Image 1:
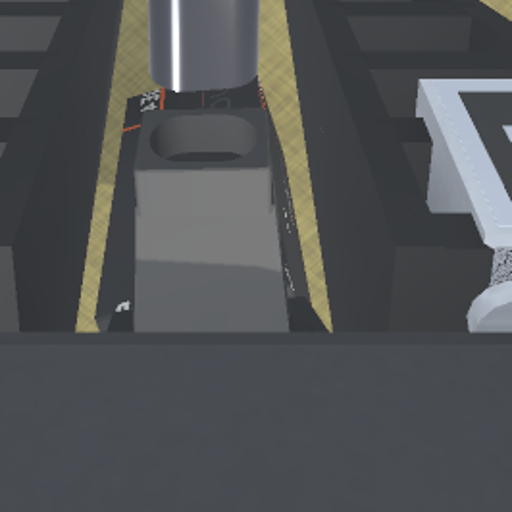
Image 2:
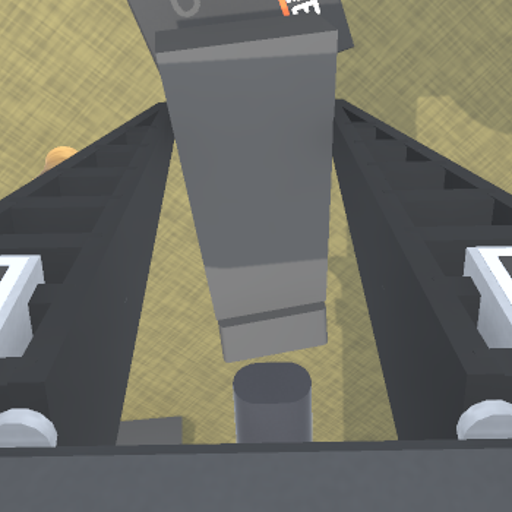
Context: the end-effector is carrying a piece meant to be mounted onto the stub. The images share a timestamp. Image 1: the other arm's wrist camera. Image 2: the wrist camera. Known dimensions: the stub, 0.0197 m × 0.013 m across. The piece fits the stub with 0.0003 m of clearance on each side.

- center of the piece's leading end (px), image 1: [203, 137]
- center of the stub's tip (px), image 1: [204, 69]
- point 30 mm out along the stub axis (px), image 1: [204, 205]
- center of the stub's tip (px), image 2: [272, 382]
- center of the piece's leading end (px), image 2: [270, 327]
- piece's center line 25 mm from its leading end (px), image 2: [261, 240]
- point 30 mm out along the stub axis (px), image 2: [268, 281]
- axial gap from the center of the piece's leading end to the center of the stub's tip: 1.55 cm
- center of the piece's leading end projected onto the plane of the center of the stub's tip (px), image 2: [272, 378]
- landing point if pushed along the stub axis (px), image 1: [202, 65]
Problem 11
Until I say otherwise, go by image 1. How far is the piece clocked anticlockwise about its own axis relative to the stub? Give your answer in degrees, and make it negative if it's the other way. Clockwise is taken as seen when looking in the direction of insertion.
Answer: 8
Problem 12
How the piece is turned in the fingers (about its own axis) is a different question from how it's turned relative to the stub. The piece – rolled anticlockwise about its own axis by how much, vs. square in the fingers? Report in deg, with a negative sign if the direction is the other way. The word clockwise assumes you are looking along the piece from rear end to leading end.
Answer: 9
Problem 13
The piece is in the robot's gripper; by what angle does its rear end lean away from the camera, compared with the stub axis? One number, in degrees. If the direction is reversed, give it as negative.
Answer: 0
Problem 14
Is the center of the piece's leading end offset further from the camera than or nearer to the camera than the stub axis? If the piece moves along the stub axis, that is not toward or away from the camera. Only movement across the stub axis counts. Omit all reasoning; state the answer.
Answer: further
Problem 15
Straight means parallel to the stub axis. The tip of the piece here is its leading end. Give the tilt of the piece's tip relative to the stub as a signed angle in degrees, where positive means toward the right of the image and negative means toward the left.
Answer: -3°
